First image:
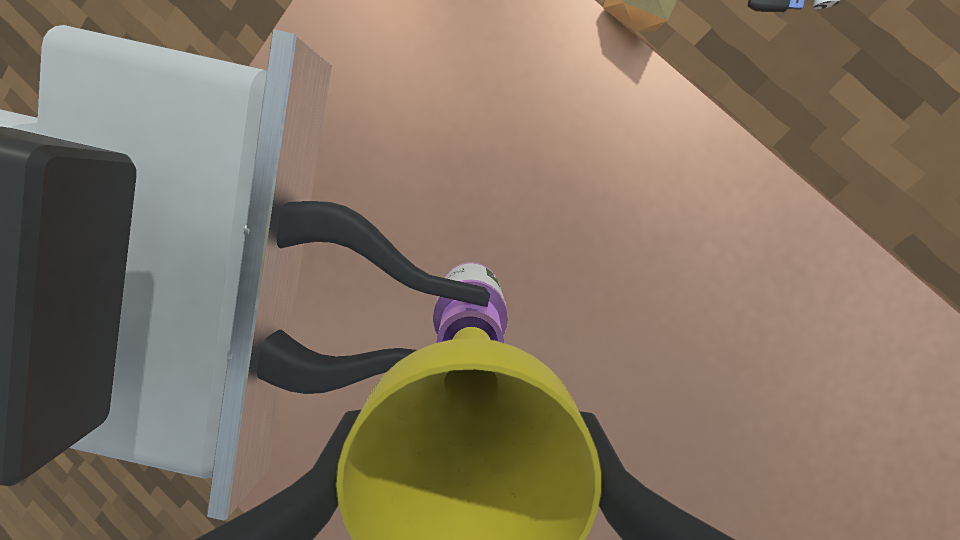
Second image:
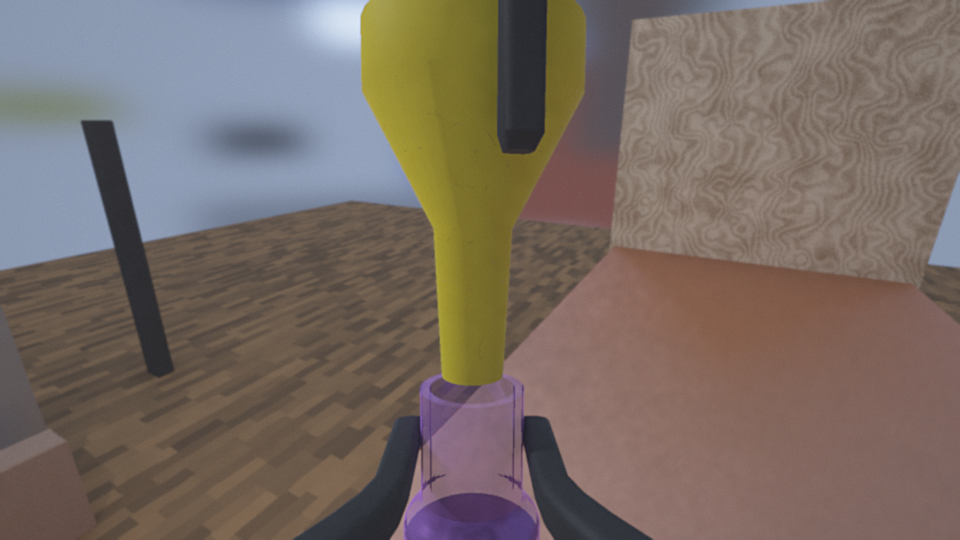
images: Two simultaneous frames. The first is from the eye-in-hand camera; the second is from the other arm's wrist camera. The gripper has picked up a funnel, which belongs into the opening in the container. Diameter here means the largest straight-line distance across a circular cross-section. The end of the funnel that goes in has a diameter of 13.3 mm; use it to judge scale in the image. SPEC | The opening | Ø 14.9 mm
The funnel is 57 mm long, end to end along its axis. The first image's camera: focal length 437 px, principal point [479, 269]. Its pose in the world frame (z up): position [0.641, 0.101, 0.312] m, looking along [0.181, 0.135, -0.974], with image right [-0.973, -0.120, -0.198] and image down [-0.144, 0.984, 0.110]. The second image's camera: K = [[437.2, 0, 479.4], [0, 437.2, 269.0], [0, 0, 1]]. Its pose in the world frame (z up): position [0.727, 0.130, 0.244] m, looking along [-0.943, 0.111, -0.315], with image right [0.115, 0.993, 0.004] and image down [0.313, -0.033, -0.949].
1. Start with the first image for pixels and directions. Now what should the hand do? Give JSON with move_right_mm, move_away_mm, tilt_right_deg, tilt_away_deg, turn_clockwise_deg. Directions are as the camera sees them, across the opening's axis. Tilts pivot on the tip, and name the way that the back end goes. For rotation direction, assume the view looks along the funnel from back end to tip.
{"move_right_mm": -0.3, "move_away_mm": -0.1, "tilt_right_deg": 0, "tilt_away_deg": 0, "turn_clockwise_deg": 0}
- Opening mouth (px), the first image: [470, 343]
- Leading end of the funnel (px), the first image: [471, 346]
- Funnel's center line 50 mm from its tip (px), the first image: [469, 459]
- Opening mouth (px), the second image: [472, 386]
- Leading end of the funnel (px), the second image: [472, 374]
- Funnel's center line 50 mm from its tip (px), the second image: [473, 77]
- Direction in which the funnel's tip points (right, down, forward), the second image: [0.00, 0.99, 0.10]
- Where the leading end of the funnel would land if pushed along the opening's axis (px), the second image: [472, 386]
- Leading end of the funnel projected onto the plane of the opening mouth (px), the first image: [471, 343]

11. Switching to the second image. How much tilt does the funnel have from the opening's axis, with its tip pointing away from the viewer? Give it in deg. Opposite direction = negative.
0

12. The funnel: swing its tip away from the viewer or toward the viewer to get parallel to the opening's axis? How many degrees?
0°
